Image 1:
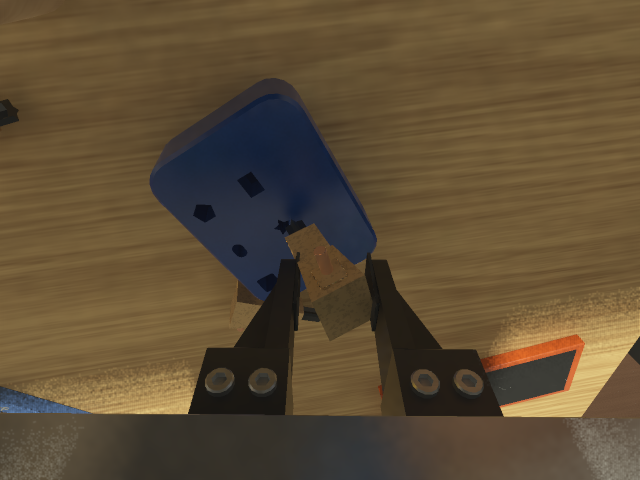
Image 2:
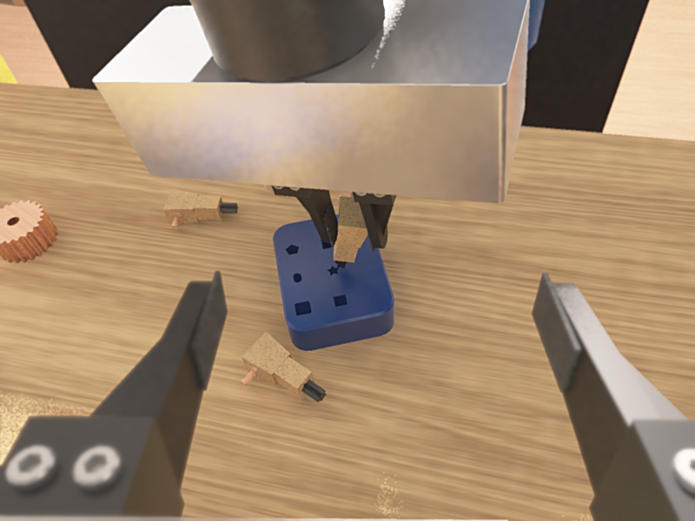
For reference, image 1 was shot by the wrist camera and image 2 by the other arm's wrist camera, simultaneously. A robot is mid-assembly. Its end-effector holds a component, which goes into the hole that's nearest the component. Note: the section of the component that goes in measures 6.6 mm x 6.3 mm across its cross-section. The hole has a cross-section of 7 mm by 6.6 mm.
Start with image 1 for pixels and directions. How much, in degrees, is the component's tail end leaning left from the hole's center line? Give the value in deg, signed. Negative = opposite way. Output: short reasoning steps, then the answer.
Leading end at (294, 226)
30 mm back along its center line: (327, 278)
If it were straight, that would be at (302, 284)
The difference has a component of 25.0 px right
At about 3.45 px/mm, that's 25.0 / 3.45 = 7.2 mm
Its tail end leans asin(7.2 / 30) = 14° that way, so its leading end points left
Answer: -14
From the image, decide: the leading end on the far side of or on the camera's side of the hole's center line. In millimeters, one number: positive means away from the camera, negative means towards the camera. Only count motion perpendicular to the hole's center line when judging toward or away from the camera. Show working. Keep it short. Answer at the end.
Image 1: leading end at (294, 226), hole at (283, 226)
Image 2: leading end at (340, 264), hole at (333, 270)
Let g be the gap along the axis, d the offset away from image 1's camera, and s the offset to the right in image 1
s ≈ 3.9 mm
In image 1 it looks 0.1 mm out along the axis: 0.56 g + 0.83 d - 0.02 s = 0.1
In image 2 it looks 2.7 mm out along the axis: 0.62 g - 0.73 d - 0.3 s = 2.7
Solving: g = 3.6 mm, d = -2.2 mm
Answer: -2.2
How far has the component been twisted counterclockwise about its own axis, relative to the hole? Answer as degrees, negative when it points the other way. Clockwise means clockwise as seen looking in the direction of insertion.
-12
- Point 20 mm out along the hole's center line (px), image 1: (287, 261)
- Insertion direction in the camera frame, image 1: [-0.12, -0.60, 0.79]
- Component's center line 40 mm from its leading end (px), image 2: (353, 216)
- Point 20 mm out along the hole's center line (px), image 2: (329, 246)
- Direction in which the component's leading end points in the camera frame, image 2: [-0.17, 0.57, 0.80]
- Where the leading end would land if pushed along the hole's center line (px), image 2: (341, 268)
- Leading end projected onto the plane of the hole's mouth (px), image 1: (293, 220)
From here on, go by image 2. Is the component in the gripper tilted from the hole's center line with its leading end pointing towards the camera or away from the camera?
Away
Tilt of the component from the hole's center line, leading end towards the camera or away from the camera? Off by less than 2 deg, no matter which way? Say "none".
Away
